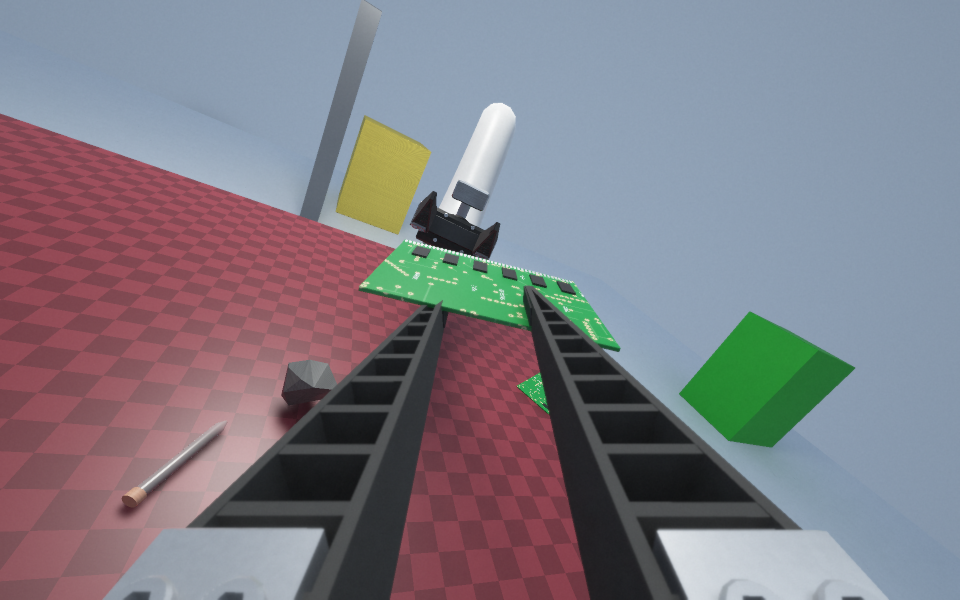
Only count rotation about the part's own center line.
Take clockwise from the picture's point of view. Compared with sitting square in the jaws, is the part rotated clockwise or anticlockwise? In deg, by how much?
clockwise, 15.2°
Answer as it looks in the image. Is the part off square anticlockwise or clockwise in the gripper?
clockwise
